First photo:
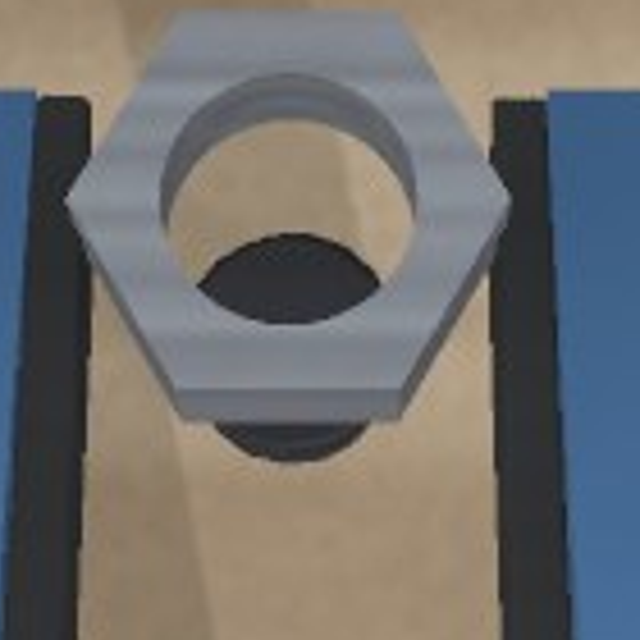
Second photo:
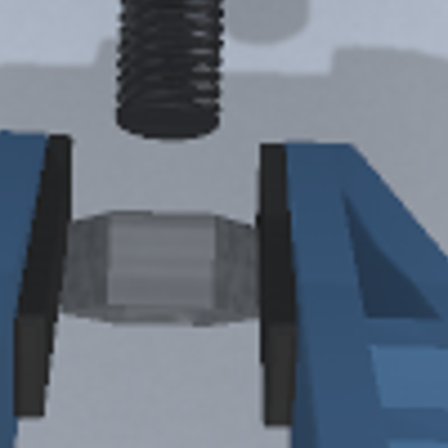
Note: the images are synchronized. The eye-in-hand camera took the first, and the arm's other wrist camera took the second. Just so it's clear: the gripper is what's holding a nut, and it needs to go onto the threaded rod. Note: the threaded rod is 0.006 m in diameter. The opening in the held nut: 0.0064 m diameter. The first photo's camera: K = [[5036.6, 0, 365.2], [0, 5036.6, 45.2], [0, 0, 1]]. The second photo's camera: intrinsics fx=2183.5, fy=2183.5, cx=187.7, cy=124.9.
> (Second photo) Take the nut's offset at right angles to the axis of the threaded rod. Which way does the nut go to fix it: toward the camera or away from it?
Toward the camera, 2.4 mm.
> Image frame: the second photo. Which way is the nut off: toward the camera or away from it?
Away from the camera, 2.4 mm.
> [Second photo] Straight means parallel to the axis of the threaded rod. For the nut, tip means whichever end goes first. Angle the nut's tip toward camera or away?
away
